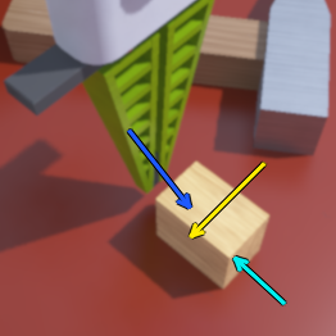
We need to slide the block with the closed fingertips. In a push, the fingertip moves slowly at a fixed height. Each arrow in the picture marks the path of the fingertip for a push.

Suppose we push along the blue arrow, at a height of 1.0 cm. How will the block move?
It slides along with almost no turn.
